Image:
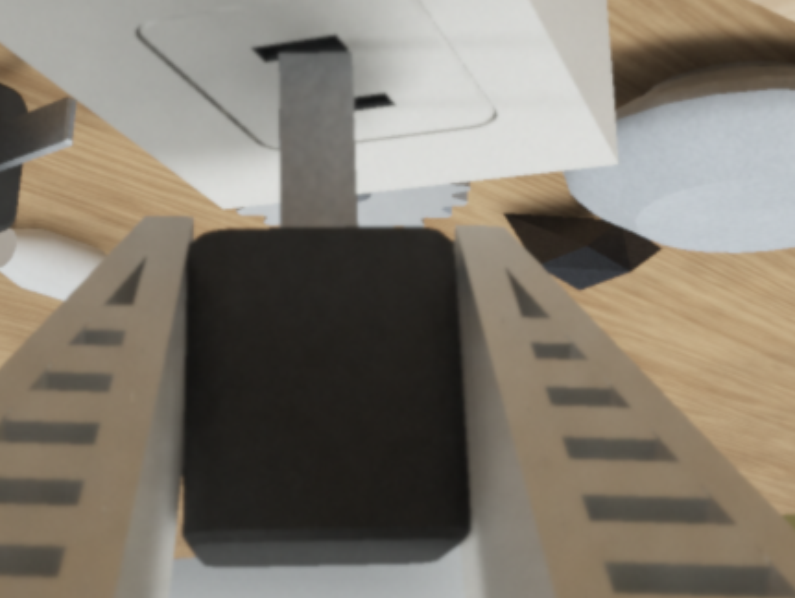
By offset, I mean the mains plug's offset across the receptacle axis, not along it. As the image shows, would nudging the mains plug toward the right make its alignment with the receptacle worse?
No
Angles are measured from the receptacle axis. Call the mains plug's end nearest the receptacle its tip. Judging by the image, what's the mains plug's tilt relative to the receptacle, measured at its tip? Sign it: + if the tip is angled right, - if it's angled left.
-3°
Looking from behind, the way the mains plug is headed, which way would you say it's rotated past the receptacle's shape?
Clockwise.
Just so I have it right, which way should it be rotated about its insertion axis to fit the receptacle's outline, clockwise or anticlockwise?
Anticlockwise
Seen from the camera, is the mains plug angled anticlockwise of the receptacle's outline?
No
